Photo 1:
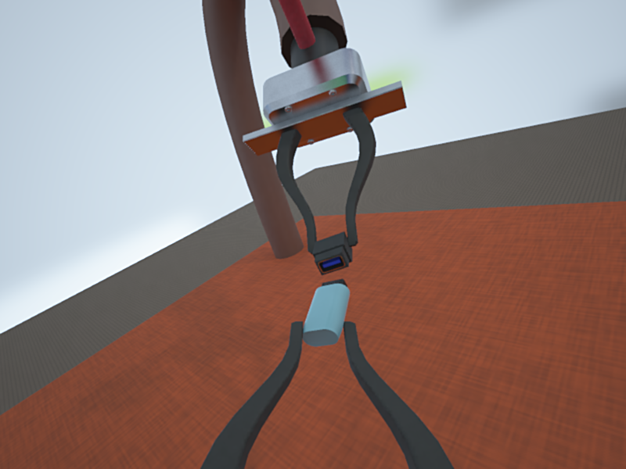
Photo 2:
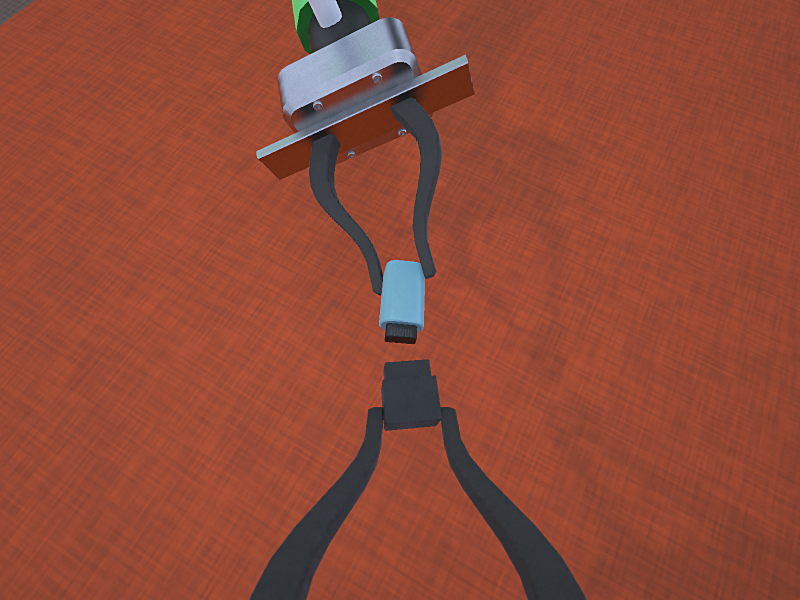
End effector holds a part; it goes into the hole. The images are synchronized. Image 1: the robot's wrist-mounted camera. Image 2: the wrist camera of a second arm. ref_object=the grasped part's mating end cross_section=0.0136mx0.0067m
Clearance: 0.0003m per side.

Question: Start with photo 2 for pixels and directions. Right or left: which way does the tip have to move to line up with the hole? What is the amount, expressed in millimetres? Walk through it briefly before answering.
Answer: Tip at (400, 340), hole at (405, 364)
Gap along the axis ≈ 13.0 mm
Pushed straight in, it lands at (403, 369)
Its miss has a component of 2.5 px left
Scale that way ≈ 2.44 px/mm
Offset = 2.5 / 2.44 = 1.0 mm
=> right, 1.0 mm

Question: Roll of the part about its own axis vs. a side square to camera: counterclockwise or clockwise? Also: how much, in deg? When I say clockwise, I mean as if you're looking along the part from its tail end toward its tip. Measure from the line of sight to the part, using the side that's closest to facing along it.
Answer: counterclockwise, 3°

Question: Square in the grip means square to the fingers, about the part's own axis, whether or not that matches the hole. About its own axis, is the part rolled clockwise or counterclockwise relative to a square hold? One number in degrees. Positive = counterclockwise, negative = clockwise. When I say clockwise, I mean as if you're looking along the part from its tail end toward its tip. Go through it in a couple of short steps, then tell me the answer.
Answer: Across its tip, its midline runs from (384, 338) to (416, 341)
Square in the fingers, that would run from (385, 341) to (415, 338)
So it's rolled about 25° counterclockwise
=> +25

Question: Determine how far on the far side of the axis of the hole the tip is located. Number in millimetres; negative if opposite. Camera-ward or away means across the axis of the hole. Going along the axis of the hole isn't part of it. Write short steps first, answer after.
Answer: Photo 2: tip at (400, 340), hole at (405, 364)
Photo 1: tip at (334, 284), hole at (331, 264)
Let g be the gap along the axis, d the offset away from photo 2's camera, and s the offset to the right in photo 2
s ≈ -1.0 mm
In photo 2 it looks 10.6 mm out along the axis: 0.95 g - 0.3 d = 10.6
In photo 1 it looks 11.2 mm out along the axis: 0.52 g + 0.79 d + 0.31 s = 11.2
Solving: g = 13.0 mm, d = 6.0 mm
=> +6.0

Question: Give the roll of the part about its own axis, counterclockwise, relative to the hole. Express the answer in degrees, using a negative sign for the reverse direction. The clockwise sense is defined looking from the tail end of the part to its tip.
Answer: 0

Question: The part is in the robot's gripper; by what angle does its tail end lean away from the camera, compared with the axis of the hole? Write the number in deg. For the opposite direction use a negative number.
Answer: +4

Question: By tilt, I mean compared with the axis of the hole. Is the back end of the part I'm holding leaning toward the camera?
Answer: No.

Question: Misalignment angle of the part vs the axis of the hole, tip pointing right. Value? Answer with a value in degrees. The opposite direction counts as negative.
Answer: -9

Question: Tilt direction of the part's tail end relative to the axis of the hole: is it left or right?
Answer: right
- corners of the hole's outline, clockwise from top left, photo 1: (318, 263), (340, 255), (345, 265), (323, 272)
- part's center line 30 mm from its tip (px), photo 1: (323, 325)
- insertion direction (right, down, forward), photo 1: [0.10, -0.44, 0.89]
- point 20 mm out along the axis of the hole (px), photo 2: (400, 319)
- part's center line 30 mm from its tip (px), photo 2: (404, 281)
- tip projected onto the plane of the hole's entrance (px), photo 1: (335, 272)

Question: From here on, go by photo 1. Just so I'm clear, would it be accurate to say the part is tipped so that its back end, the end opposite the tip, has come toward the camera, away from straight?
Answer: No

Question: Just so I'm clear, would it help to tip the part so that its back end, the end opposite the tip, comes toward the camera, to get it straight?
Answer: Yes

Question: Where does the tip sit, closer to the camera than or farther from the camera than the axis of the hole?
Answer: farther

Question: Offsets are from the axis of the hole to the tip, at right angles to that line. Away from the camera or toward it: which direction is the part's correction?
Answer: Toward the camera.
